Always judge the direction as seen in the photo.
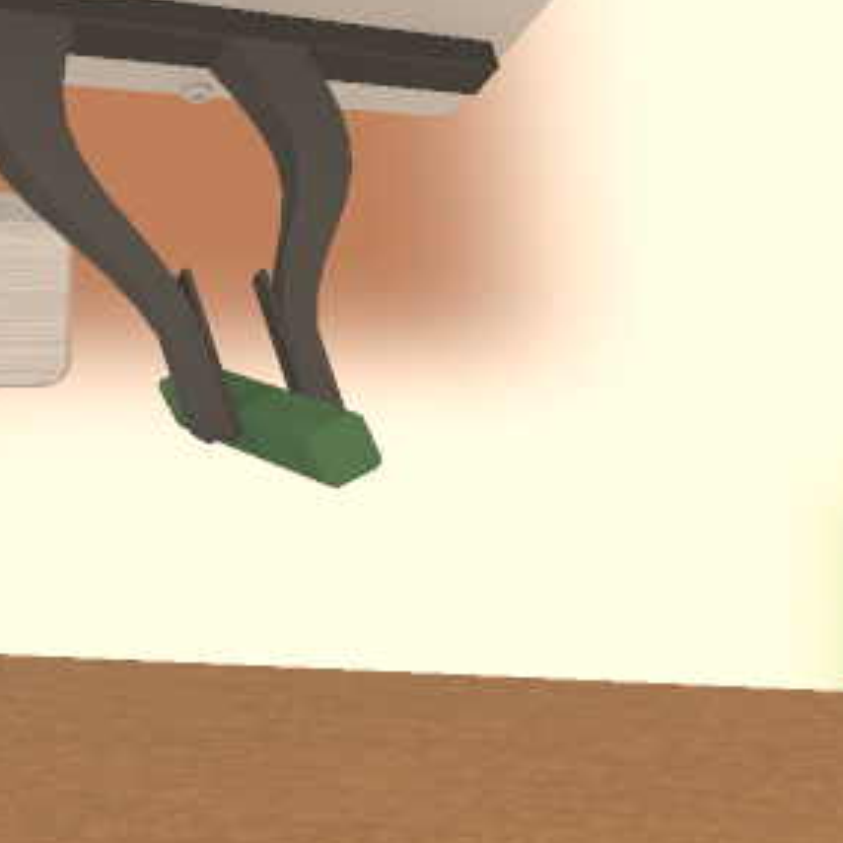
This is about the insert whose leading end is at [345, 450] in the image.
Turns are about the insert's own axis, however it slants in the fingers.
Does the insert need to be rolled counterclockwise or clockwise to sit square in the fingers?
Clockwise
